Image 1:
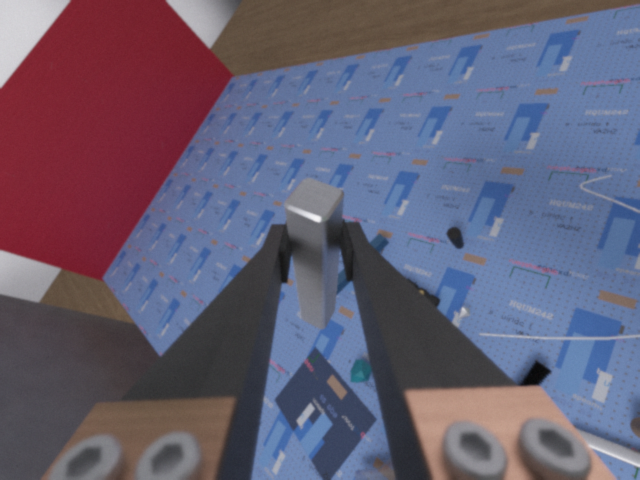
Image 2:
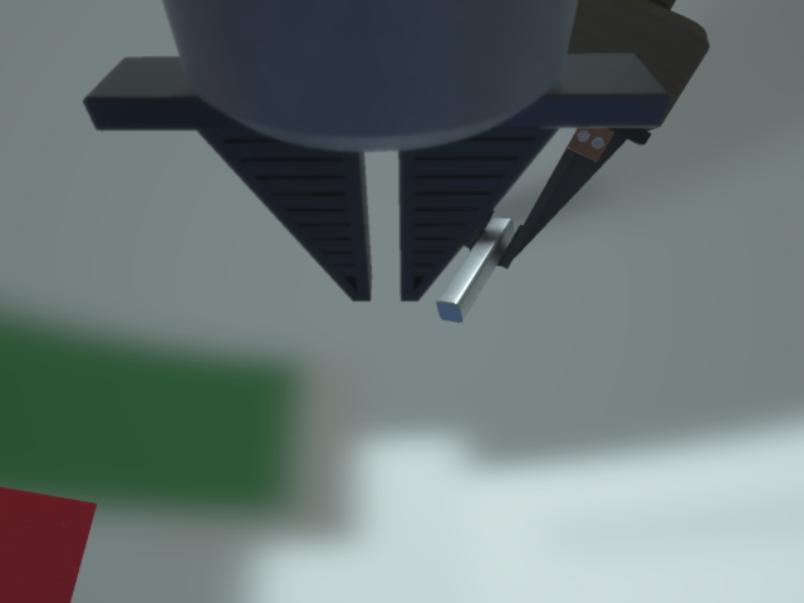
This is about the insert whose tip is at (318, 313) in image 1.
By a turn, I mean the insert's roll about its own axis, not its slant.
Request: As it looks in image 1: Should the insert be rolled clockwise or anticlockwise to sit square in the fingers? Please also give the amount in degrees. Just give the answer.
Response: anticlockwise, 30°
